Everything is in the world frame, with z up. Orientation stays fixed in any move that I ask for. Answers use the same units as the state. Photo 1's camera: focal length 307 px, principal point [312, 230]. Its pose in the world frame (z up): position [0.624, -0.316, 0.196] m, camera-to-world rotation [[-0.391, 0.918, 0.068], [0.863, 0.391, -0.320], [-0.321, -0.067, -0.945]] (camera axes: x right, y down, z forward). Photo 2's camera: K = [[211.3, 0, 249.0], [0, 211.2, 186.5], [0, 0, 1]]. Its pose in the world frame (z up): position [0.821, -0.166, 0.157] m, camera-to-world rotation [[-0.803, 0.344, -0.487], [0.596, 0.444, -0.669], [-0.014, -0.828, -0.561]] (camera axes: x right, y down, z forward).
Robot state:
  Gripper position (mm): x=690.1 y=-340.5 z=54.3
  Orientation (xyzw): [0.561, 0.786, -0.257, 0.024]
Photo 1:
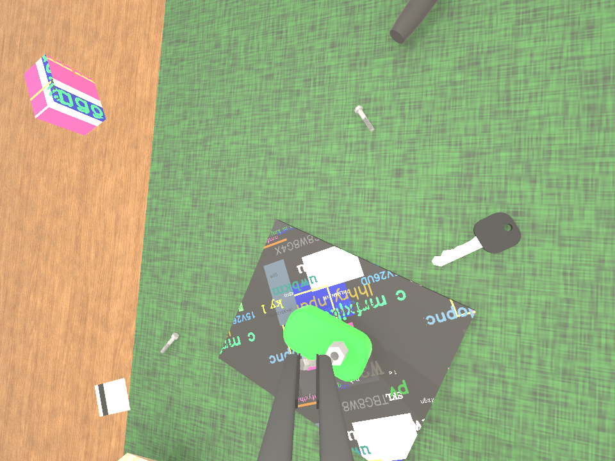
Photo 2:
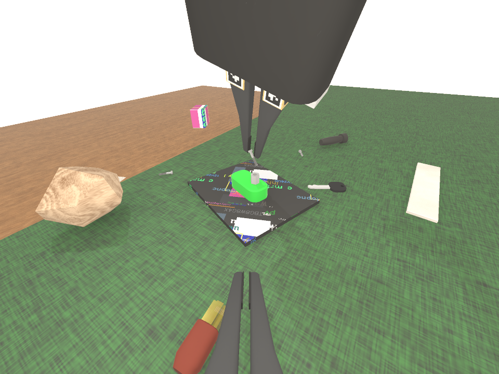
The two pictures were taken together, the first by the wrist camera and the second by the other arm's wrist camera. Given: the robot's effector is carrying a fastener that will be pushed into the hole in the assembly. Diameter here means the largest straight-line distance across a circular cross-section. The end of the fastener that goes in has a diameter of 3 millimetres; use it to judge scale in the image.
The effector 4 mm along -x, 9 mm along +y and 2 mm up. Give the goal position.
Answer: x=686.1 y=-331.5 z=56.3
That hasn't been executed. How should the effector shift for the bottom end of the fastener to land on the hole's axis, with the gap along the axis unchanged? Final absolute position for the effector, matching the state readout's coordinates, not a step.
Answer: x=691.9 y=-341.2 z=54.3
